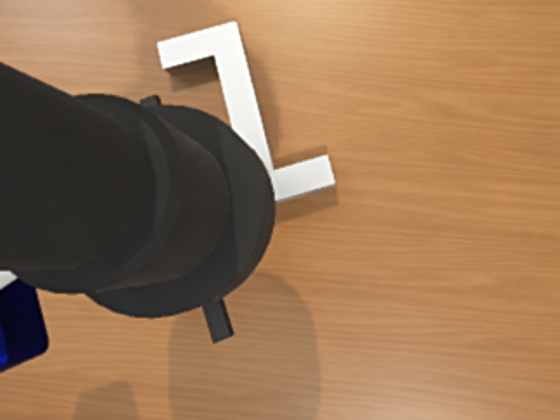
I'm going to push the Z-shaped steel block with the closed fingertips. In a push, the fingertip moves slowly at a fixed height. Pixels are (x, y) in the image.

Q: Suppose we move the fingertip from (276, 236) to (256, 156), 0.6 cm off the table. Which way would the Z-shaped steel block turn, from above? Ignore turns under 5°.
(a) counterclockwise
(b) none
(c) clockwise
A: b
